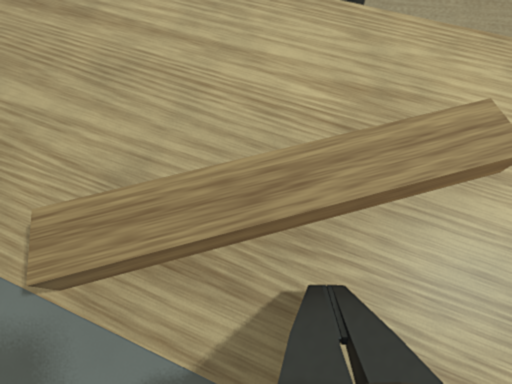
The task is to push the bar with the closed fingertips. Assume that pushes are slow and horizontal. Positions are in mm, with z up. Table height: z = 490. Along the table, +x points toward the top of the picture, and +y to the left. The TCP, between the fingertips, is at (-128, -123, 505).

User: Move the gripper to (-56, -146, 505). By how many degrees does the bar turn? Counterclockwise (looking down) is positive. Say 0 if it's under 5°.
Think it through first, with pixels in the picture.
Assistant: The push goes from (325, 287) to (351, 161).
In the picture, it goes mostly up.
The center of mass is at (287, 189).
The push's line passes right of the center of mass.
Pushing up, right of the center of mass, turns it counterclockwise.
Answer: 12

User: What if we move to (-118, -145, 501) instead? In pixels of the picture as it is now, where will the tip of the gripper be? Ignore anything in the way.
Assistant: (363, 267)

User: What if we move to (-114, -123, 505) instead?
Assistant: (322, 258)

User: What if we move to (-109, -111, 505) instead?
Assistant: (298, 250)
